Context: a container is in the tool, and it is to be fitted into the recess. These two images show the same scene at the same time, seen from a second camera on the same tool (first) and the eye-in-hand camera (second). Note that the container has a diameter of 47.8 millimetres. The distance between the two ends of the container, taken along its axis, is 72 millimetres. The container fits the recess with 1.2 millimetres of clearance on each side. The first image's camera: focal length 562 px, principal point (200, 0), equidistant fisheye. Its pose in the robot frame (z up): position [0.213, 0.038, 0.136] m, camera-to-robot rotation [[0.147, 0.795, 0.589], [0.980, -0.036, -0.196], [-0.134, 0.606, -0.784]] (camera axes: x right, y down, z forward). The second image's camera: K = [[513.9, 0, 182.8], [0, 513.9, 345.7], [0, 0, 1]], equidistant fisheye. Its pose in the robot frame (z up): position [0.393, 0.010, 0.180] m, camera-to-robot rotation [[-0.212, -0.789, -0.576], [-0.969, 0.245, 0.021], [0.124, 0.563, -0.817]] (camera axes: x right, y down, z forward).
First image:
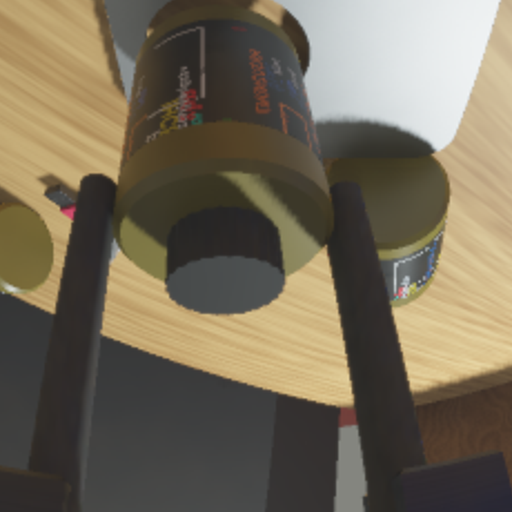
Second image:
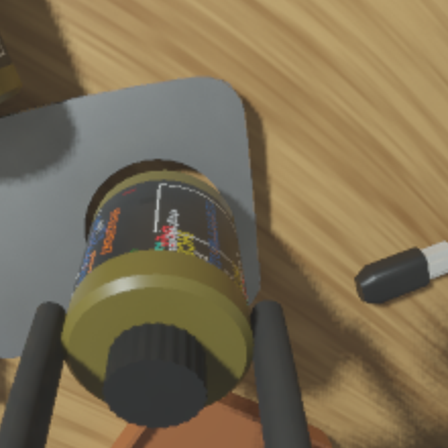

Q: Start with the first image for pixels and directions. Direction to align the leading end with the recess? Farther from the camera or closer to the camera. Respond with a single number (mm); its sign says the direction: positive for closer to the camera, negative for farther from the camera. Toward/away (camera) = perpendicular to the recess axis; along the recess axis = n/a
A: 1
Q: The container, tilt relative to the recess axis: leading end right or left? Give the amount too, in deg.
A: Left, 7 degrees
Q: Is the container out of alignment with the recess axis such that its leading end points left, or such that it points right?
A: Left
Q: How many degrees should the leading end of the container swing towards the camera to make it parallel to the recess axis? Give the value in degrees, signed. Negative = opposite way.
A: 9
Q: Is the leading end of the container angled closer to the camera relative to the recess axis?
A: No
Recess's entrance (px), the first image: (227, 54)
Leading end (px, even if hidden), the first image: (217, 71)
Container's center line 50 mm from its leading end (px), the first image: (222, 205)
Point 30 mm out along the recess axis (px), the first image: (215, 132)
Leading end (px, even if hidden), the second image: (164, 233)
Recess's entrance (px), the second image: (156, 228)
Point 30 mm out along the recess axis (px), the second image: (164, 265)
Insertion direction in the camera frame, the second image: [-0.12, -0.56, 0.82]
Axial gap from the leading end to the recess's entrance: 7 mm
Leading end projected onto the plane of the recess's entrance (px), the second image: (162, 225)
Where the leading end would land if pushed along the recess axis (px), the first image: (219, 56)
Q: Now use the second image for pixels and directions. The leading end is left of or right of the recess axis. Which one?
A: Right
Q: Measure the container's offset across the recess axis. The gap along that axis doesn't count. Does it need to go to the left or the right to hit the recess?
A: left
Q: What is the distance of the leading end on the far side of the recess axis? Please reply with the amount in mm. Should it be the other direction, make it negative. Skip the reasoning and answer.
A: -1
